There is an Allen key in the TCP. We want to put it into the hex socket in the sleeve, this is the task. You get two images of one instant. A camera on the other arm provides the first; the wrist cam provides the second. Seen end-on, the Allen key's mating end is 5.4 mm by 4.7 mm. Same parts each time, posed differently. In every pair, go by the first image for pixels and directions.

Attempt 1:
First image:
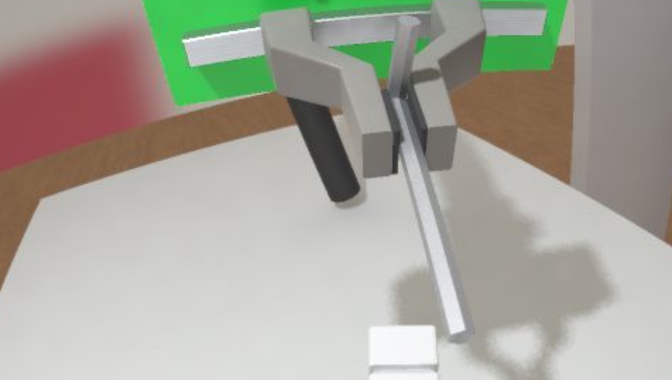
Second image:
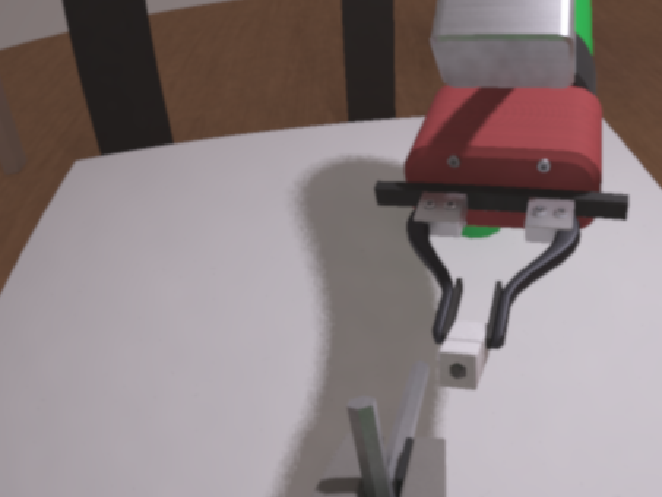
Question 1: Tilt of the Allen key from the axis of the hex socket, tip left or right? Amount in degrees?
8.0° right
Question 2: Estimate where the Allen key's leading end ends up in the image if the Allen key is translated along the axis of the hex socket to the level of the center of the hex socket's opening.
[462, 341]

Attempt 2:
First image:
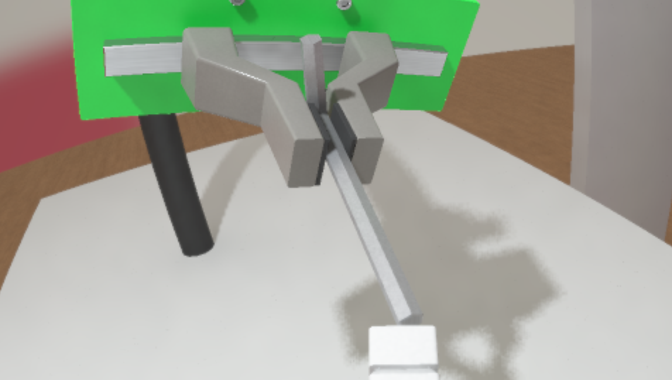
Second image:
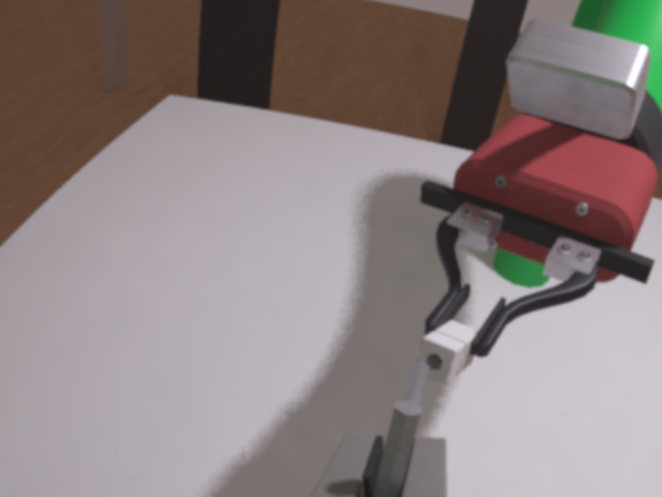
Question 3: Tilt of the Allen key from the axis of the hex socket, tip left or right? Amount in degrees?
18.4° right
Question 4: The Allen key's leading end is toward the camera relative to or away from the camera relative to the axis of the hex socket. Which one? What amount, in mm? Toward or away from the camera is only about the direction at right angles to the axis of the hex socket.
1.4 mm away
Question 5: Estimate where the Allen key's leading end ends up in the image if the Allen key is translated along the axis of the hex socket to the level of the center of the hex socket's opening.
[412, 345]

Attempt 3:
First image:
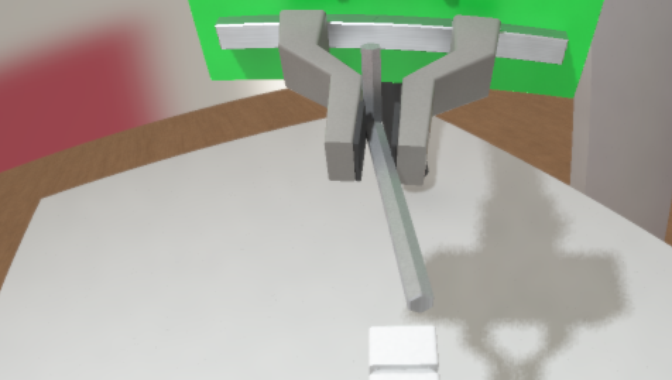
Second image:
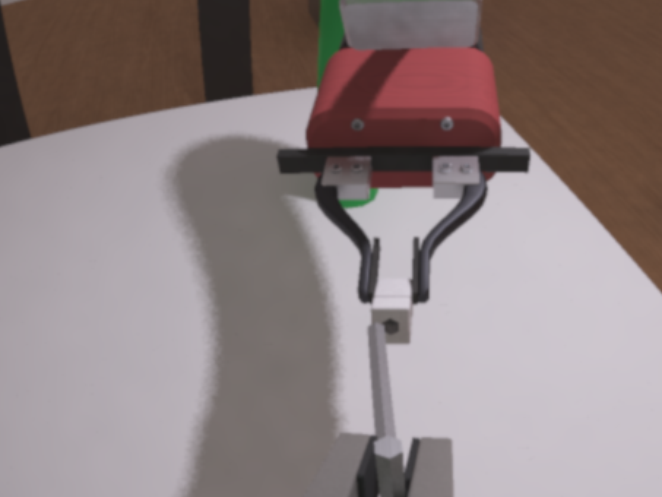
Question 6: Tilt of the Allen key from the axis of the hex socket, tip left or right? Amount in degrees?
7.9° right
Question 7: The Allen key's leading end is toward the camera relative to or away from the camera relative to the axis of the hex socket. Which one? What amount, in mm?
2.2 mm toward
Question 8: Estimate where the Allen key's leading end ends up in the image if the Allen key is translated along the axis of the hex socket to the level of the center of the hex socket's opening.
[423, 335]
